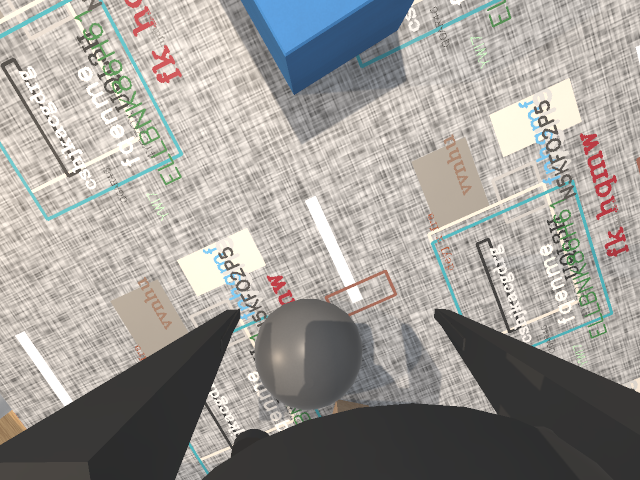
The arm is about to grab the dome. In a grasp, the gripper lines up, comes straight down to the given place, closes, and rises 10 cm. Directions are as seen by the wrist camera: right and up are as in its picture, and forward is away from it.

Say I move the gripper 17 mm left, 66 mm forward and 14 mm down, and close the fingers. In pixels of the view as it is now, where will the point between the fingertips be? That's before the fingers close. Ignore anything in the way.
(304, 311)

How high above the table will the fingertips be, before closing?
12 mm

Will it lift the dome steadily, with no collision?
No
